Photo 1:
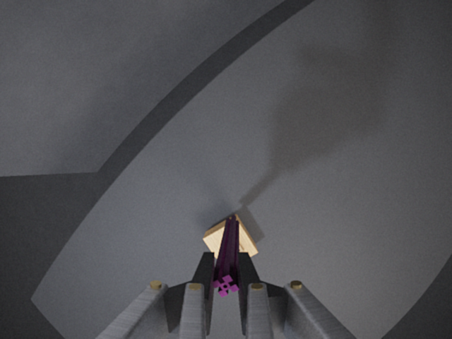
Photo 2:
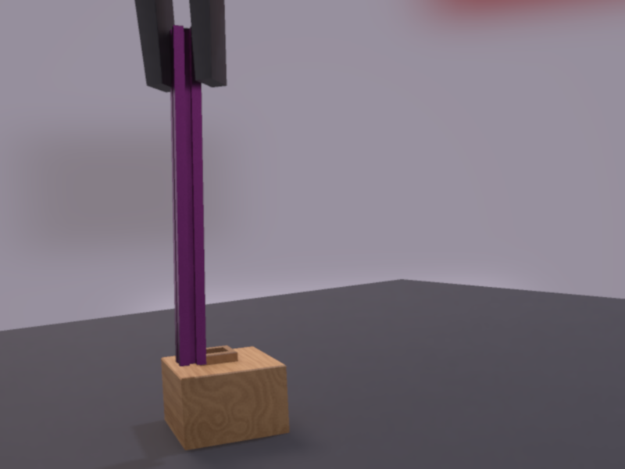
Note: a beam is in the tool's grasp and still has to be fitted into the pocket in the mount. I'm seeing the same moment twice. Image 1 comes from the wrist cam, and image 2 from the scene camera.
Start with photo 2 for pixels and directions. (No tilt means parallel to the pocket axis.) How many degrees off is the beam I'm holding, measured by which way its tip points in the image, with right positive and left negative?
-2.2°
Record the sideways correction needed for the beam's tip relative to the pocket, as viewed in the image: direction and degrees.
Right, 2.2°
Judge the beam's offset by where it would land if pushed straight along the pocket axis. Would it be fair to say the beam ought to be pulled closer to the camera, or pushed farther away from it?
pushed
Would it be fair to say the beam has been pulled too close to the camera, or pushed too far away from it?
pulled
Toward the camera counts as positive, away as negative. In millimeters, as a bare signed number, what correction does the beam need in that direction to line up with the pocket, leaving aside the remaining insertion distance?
-30.8
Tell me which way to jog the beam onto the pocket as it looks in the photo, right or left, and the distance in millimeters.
Right, 9.6 millimeters
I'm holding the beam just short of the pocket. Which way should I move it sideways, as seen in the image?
Right.
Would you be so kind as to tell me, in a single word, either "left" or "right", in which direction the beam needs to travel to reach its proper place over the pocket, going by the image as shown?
right
